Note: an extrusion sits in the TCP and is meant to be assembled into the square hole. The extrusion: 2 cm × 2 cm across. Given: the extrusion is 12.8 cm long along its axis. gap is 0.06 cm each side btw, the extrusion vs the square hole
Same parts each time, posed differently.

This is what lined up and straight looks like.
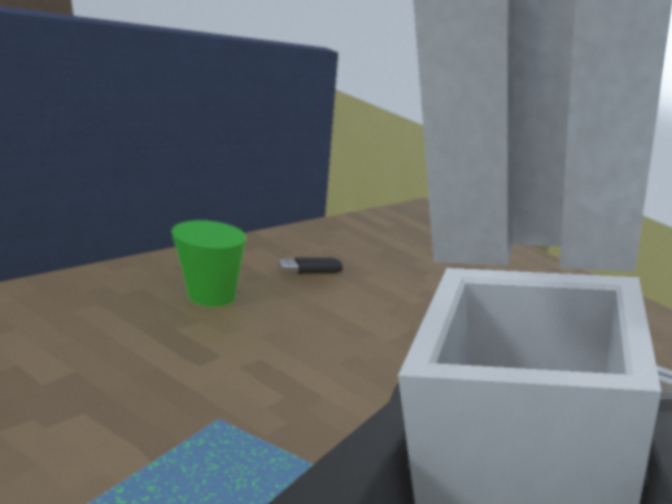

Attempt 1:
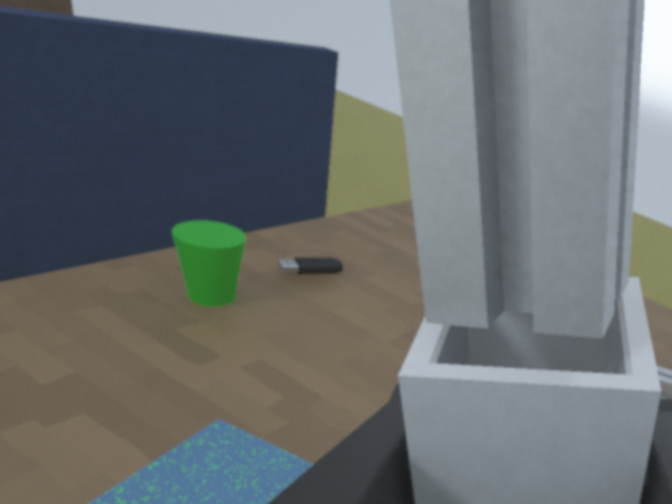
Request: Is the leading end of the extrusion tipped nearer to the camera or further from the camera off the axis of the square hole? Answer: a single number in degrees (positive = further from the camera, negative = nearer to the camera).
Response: -8
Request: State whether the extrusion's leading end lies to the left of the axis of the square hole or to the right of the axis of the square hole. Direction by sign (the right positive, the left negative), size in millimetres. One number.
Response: -0.1
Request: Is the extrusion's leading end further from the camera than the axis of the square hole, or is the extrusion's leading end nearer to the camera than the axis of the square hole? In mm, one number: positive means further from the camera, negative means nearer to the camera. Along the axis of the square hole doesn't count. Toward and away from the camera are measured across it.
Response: 0.1
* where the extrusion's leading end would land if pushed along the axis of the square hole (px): (534, 318)

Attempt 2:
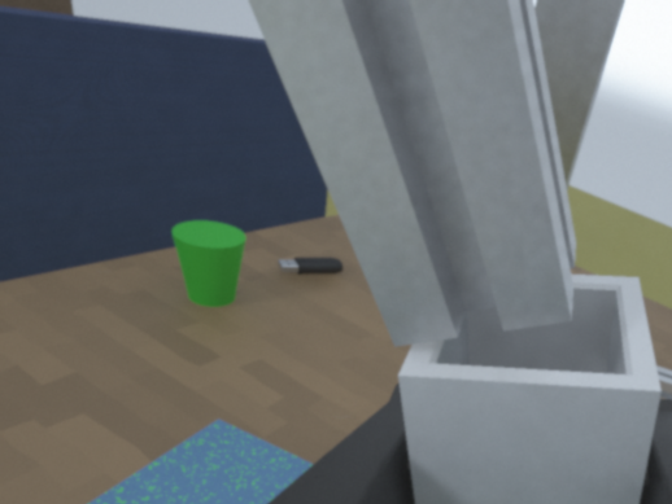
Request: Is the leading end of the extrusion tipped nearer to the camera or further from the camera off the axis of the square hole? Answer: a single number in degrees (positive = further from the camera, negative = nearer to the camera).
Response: 1
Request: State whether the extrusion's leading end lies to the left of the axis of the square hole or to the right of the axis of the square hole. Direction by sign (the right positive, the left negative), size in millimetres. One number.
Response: -5.4
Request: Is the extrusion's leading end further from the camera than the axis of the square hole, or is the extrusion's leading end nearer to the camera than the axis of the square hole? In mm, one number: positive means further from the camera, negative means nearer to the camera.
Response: 0.4
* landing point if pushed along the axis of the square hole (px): (493, 317)

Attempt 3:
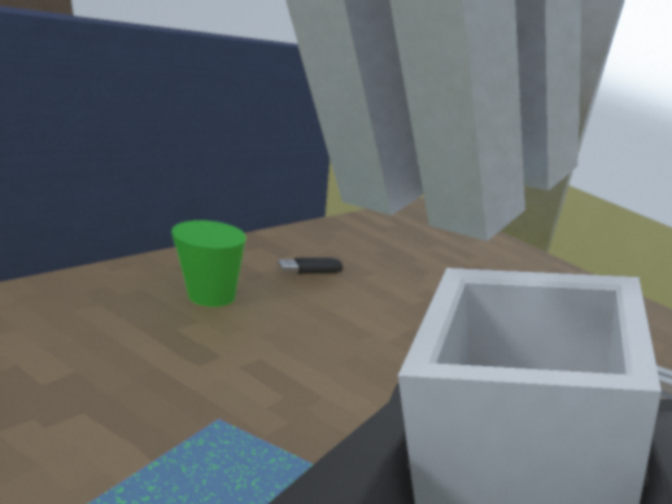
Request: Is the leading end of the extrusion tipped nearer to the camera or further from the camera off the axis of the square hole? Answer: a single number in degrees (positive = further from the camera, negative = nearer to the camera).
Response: 8
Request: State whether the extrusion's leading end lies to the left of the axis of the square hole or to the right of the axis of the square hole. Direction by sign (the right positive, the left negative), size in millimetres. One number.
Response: -8.7
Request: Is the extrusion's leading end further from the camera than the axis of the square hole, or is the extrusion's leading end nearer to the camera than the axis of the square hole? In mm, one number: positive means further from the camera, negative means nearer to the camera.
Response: 6.2
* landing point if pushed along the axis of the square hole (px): (468, 297)

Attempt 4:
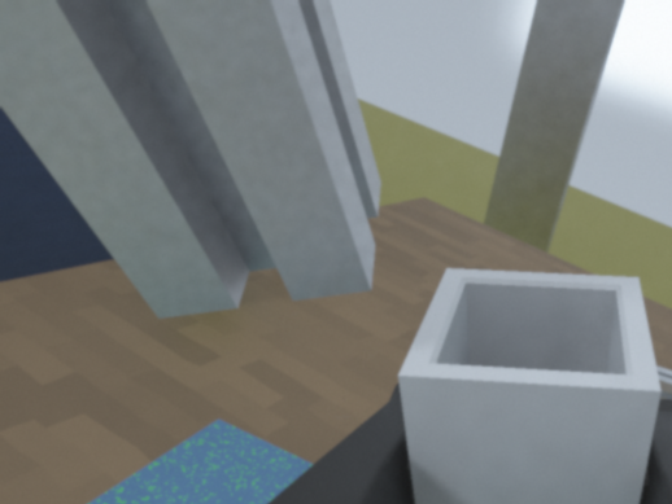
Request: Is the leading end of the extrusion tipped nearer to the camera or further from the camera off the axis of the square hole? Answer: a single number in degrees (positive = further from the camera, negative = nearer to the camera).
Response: 12
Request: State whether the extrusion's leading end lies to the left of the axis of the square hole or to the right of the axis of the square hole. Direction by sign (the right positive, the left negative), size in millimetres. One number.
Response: -27.7
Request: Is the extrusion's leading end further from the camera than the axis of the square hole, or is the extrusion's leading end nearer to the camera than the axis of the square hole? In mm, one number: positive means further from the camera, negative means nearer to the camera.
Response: -0.1
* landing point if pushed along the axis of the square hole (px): (305, 337)

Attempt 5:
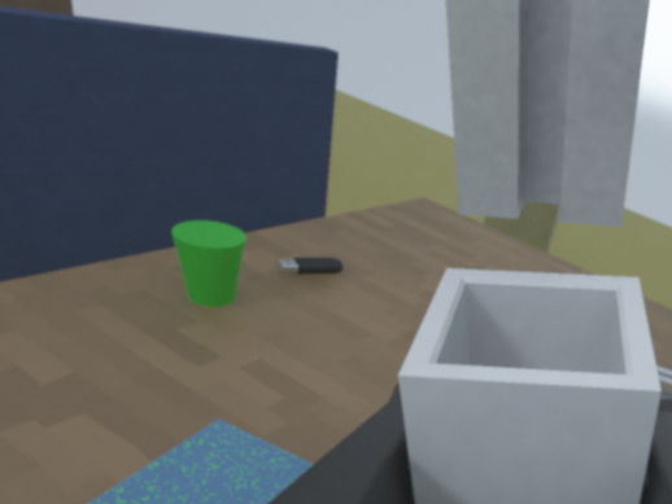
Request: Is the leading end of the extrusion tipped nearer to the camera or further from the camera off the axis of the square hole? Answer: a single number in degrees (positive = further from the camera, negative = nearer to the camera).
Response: 4
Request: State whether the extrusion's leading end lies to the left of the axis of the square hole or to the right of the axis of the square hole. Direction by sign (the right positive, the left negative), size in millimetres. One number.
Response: 1.1
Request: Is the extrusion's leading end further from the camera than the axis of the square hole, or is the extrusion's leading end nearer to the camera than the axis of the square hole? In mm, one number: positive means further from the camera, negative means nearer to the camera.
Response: 15.3
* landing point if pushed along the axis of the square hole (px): (545, 269)

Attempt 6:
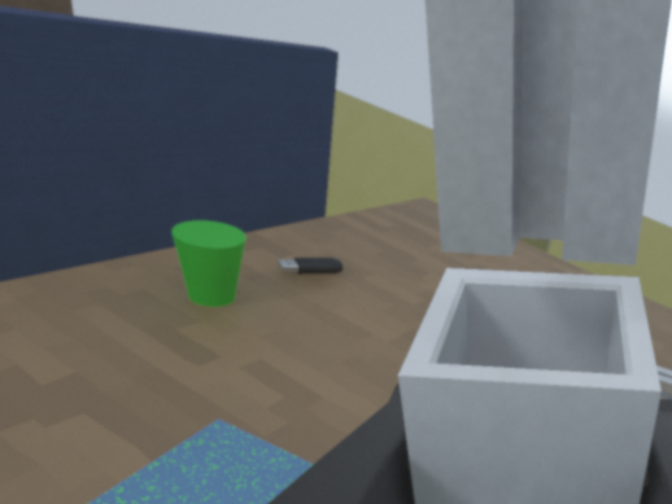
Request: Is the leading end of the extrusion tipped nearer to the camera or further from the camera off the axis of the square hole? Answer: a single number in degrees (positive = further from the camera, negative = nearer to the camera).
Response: -1
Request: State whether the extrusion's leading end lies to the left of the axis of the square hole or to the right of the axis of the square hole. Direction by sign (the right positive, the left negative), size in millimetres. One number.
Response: 0.9
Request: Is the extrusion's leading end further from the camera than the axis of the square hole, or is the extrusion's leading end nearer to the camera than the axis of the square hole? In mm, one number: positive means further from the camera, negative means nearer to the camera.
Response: 2.1
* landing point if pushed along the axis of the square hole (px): (543, 311)

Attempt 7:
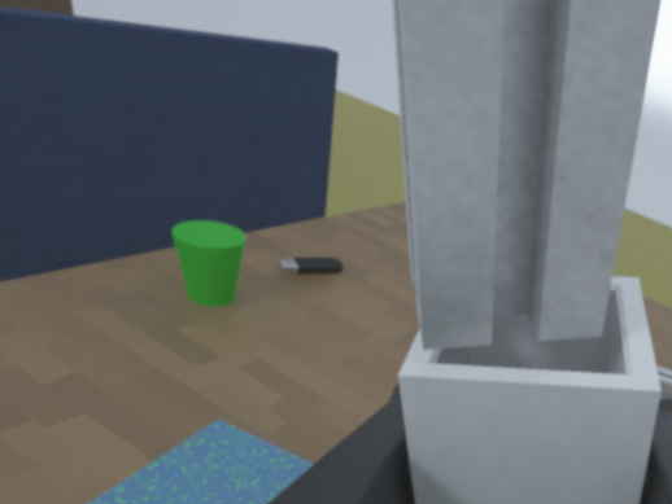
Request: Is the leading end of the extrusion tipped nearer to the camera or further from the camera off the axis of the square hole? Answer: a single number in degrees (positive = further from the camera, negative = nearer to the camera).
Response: 3
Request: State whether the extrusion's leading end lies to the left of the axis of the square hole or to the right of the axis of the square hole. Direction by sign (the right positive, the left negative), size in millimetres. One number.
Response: -4.7
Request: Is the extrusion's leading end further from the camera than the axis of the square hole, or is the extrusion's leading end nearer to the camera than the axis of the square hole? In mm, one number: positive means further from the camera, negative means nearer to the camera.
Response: 0.4
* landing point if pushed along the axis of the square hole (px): (498, 317)
